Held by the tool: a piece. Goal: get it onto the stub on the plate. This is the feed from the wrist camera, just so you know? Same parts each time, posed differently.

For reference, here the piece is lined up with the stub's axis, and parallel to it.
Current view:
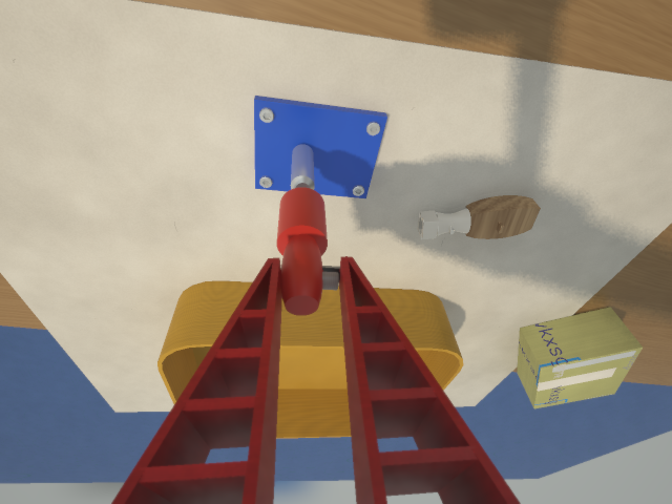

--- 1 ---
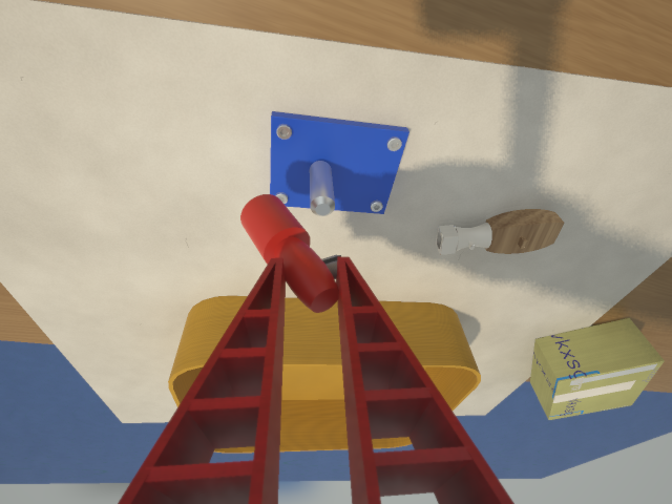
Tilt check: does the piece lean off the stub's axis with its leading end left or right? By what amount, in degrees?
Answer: Left, 27 deg
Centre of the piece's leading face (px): (262, 214)

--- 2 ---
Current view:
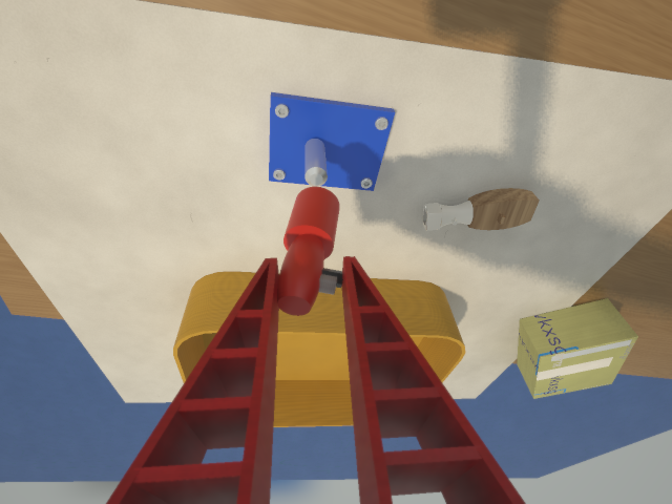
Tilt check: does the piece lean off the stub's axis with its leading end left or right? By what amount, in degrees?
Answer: Right, 10 deg
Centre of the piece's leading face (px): (317, 204)

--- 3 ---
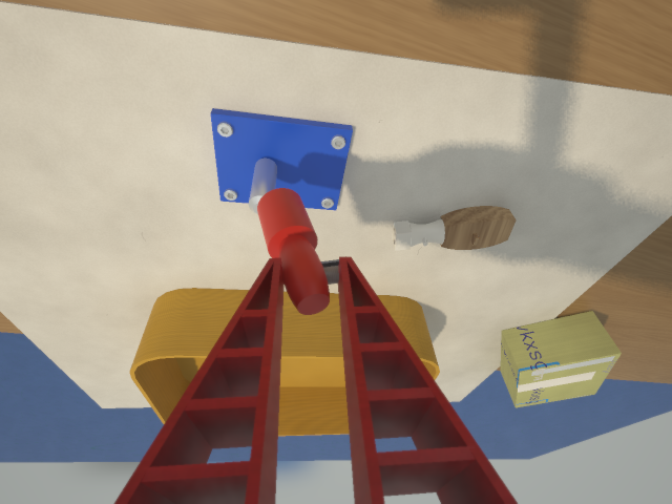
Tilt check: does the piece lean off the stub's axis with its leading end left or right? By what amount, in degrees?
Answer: Left, 14 deg
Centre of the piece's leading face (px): (280, 206)

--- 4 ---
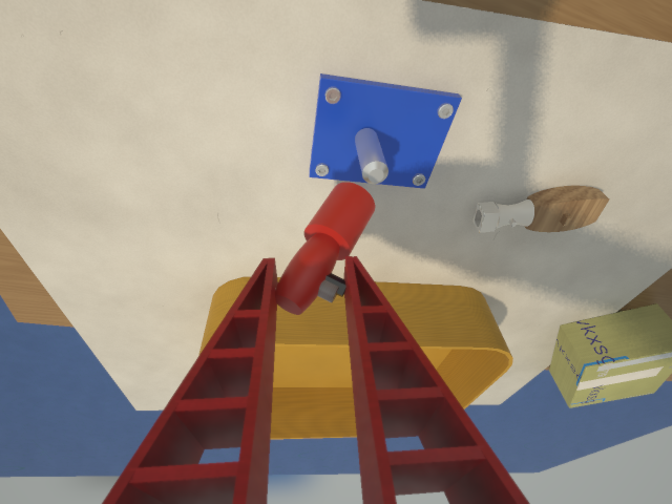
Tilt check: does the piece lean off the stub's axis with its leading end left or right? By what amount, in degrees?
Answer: Right, 31 deg
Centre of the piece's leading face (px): (353, 200)

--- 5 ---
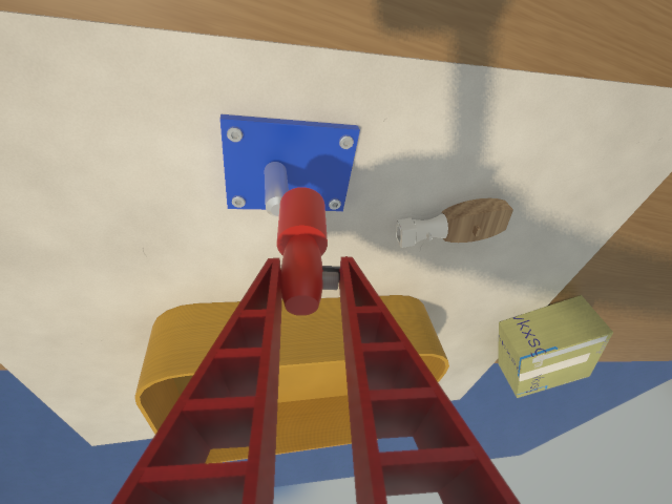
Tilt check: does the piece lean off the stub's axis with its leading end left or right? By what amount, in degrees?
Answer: Right, 6 deg
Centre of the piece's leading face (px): (302, 205)

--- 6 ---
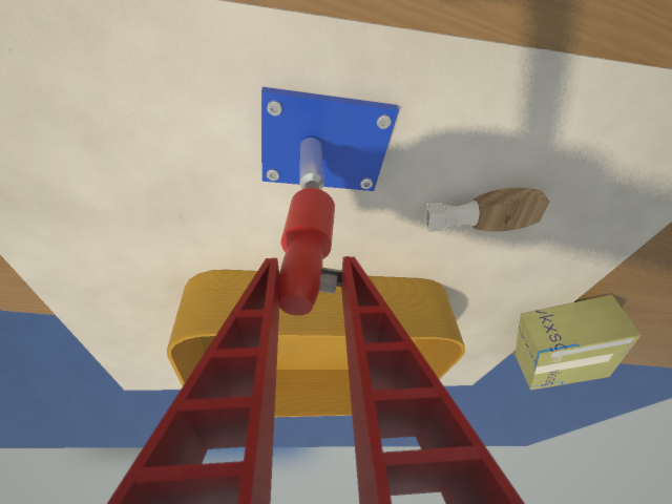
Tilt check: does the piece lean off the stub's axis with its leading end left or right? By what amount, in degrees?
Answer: Right, 7 deg
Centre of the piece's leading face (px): (312, 206)

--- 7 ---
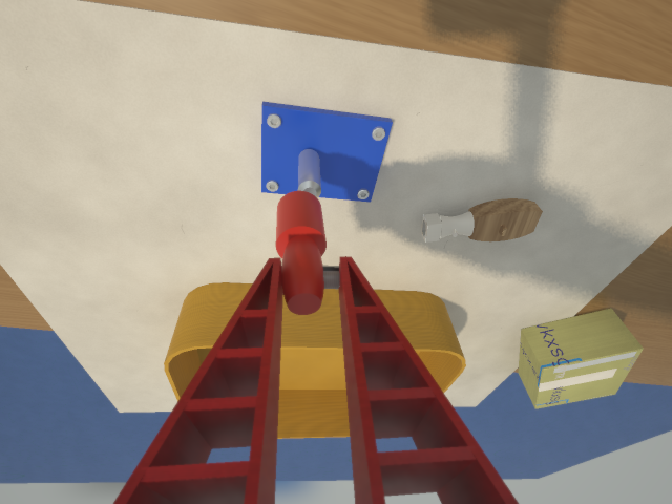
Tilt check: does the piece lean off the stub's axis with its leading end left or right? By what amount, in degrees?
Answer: Left, 2 deg
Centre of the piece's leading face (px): (299, 209)
